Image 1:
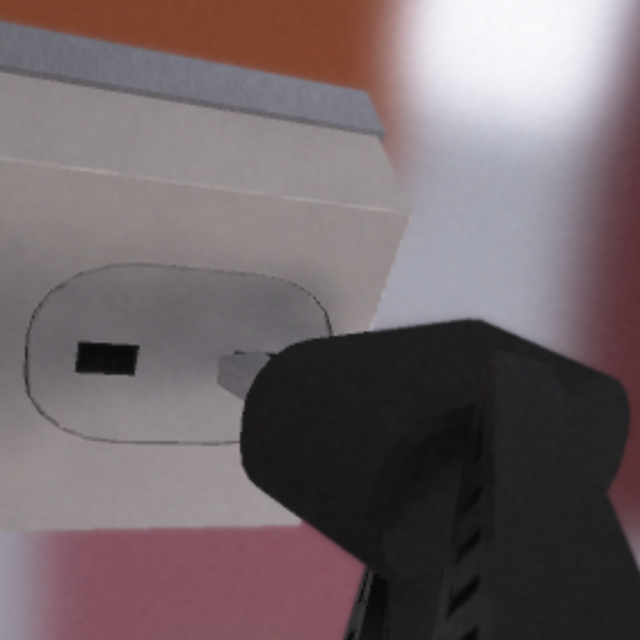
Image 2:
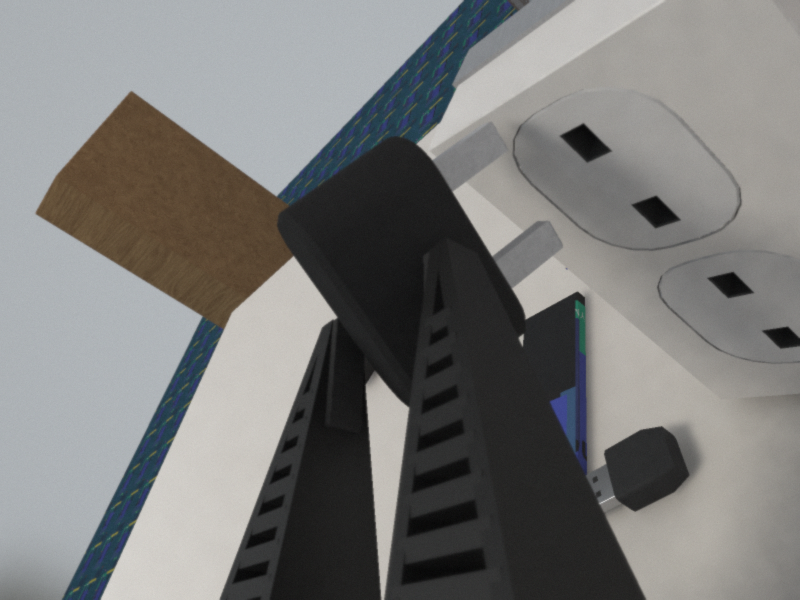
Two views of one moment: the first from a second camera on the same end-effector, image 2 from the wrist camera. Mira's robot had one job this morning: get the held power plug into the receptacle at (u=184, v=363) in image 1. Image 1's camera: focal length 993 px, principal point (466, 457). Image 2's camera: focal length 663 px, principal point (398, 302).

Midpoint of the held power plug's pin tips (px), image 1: (302, 356)
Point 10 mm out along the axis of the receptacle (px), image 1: (194, 410)
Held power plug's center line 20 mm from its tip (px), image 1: (392, 406)
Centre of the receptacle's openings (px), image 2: (621, 179)
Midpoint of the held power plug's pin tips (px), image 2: (524, 185)
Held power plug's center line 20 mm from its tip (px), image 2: (446, 245)
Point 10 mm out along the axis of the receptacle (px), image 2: (610, 218)
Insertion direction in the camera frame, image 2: [0.36, -0.82, 0.44]
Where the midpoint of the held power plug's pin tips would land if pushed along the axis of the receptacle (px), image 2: (536, 153)
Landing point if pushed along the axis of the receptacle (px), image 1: (290, 318)

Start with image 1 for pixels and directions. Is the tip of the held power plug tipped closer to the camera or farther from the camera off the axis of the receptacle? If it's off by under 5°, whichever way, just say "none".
Farther

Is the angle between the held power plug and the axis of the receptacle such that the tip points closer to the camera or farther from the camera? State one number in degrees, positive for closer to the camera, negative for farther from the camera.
-13

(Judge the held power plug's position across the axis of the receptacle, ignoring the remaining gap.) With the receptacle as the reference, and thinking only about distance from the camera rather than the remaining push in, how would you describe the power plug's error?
Closer to the camera than the target

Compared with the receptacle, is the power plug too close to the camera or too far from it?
Too close

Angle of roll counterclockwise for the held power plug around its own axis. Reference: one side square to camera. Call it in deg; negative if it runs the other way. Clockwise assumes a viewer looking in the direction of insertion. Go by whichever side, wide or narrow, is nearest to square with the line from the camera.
30

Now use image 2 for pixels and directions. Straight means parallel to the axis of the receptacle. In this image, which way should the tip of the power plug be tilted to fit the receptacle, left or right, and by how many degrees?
Left, 29 degrees
